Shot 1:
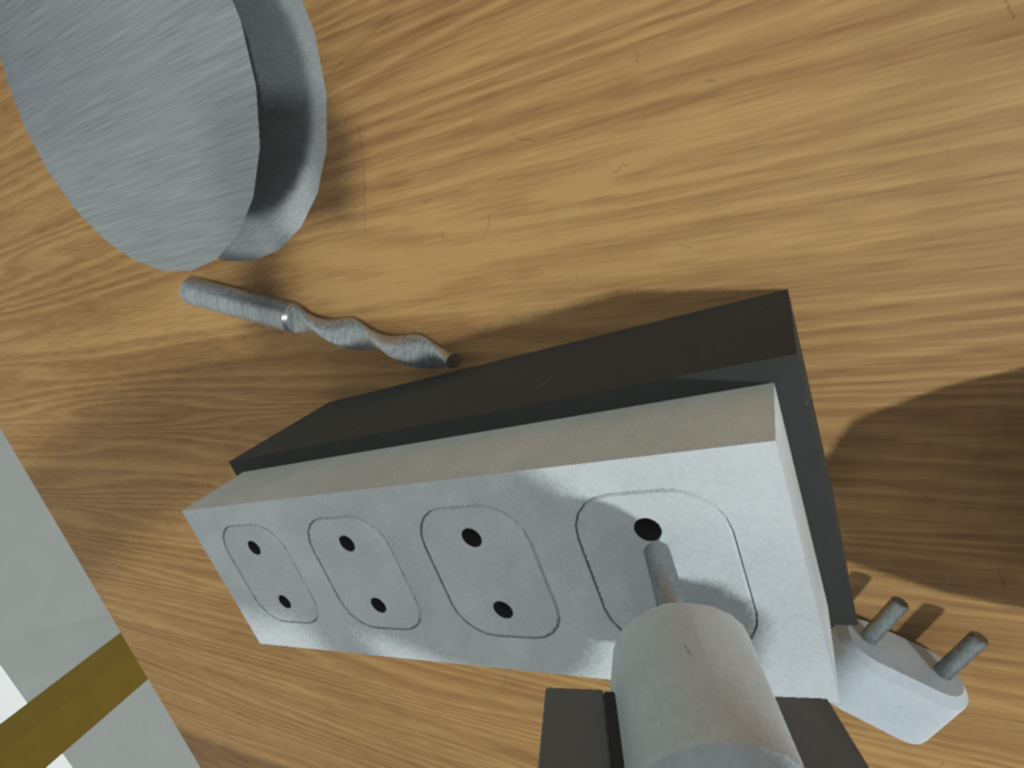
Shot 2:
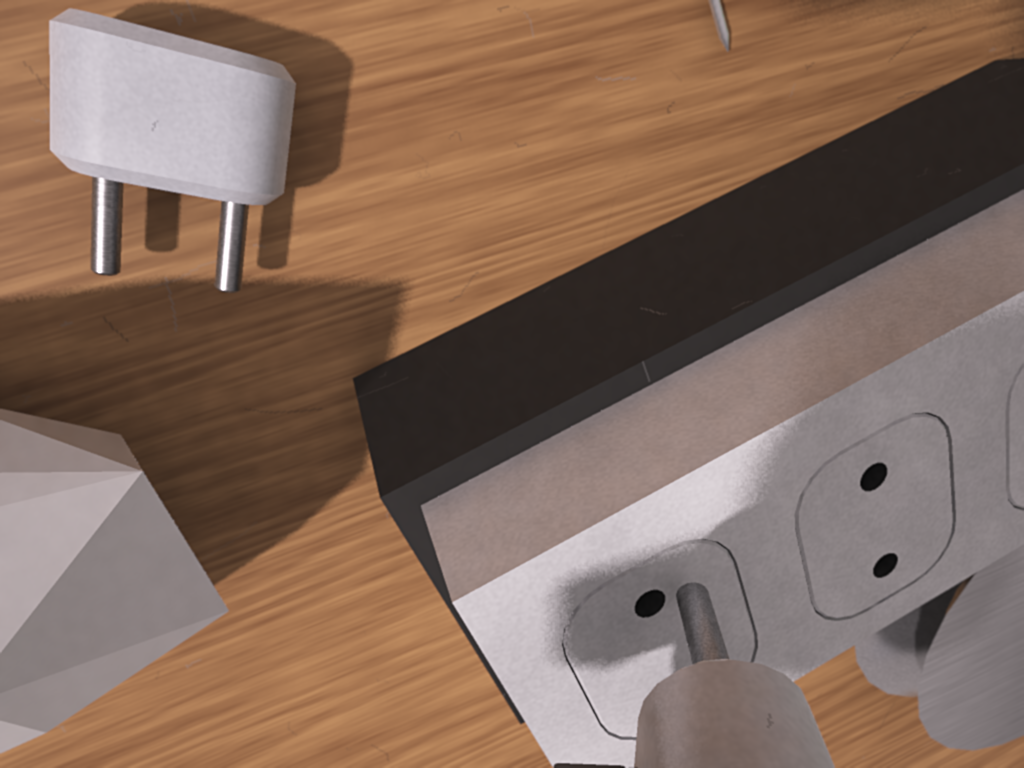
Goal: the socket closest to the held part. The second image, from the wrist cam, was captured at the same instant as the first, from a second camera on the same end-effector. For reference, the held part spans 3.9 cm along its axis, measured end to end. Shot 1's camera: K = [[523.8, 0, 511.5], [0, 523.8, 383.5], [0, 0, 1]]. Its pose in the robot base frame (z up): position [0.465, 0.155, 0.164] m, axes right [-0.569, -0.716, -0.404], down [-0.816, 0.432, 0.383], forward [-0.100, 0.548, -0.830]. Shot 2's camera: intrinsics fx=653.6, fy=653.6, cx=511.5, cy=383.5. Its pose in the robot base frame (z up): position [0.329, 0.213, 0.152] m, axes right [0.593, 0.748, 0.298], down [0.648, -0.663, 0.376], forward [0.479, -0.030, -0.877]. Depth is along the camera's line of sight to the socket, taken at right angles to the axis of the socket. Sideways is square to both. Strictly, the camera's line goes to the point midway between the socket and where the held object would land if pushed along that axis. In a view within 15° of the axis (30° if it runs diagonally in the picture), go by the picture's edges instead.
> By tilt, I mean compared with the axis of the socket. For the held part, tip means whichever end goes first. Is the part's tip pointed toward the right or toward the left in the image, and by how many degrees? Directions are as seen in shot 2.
Toward the right, 17.9°

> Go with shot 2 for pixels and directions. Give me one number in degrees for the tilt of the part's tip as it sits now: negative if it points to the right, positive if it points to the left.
-17.9°

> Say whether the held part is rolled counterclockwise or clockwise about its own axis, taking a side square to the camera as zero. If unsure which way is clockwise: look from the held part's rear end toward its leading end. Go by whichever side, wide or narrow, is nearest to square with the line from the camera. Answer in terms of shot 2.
Clockwise

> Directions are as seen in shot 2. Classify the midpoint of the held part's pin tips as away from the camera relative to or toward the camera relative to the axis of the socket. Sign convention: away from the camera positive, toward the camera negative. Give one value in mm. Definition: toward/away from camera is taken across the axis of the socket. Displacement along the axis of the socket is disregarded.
-1

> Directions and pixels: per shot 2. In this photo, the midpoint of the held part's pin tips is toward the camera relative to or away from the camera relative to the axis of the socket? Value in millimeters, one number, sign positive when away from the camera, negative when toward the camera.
-1

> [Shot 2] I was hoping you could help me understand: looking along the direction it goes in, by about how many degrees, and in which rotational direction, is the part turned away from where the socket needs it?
20.7° clockwise

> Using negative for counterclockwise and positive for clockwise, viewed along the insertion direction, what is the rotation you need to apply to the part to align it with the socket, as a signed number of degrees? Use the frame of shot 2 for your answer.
-20.7°
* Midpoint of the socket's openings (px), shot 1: (662, 574)
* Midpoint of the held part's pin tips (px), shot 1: (651, 591)
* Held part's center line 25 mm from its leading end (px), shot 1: (685, 735)
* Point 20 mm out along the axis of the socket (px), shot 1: (639, 667)
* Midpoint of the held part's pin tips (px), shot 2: (685, 644)
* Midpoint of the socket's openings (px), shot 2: (666, 646)
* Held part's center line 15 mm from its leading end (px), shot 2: (708, 740)
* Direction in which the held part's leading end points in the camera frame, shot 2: [0.06, -0.41, 0.91]
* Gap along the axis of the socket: 3 mm
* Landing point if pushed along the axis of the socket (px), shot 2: (676, 632)
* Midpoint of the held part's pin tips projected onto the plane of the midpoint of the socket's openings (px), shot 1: (653, 581)
